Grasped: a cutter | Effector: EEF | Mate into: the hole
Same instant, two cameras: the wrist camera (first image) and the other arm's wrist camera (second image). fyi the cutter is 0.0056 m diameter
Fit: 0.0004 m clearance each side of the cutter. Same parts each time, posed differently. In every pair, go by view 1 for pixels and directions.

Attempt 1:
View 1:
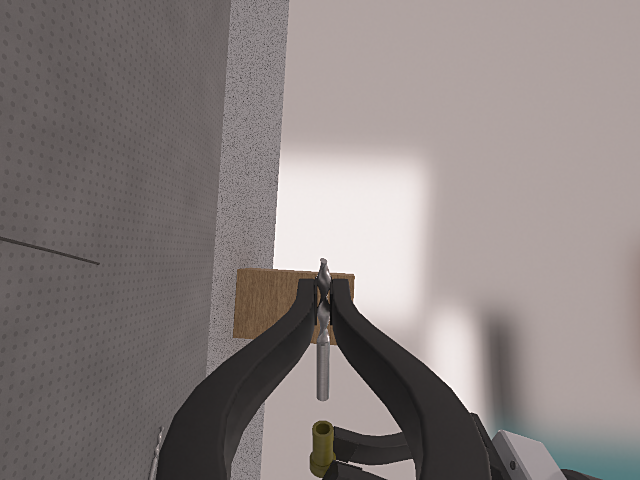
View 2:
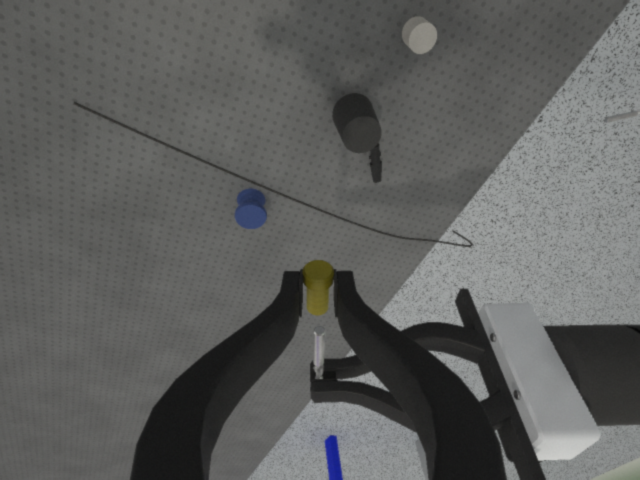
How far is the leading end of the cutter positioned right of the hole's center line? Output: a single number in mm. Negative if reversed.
0

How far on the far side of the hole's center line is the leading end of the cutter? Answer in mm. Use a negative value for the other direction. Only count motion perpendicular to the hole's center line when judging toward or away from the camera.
-1
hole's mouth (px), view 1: x=322, y=428
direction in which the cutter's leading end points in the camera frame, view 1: [0.00, 0.94, 0.34]
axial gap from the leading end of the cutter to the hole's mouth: 19 mm

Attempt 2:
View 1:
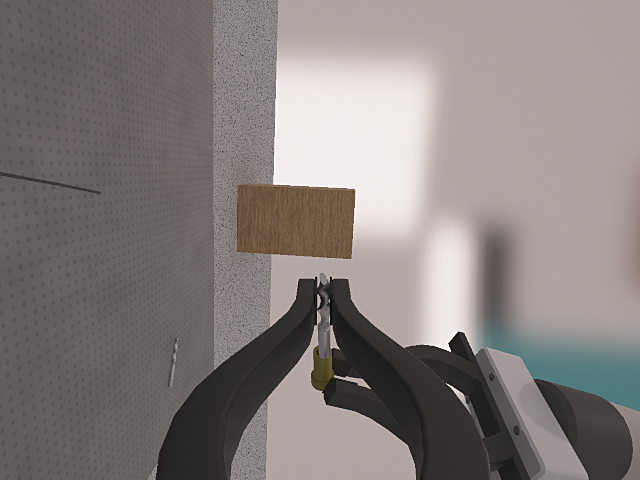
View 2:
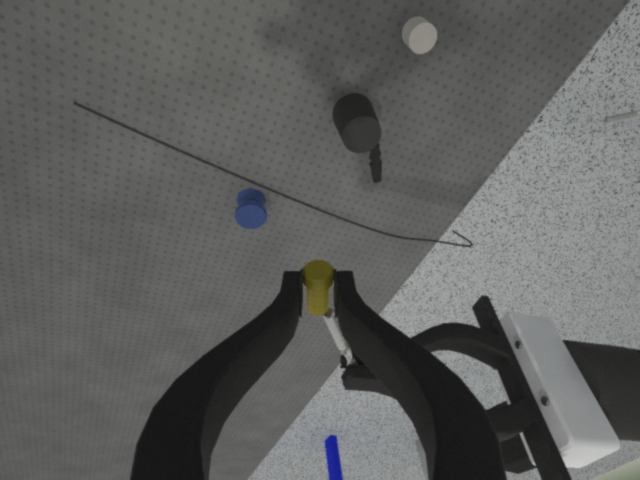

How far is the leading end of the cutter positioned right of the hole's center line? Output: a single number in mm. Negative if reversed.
+1

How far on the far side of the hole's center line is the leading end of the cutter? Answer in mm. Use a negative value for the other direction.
-5
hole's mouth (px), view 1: x=322, y=351
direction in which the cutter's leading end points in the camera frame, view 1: [0.02, 0.65, 0.76]
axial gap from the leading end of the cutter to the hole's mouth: 3 mm
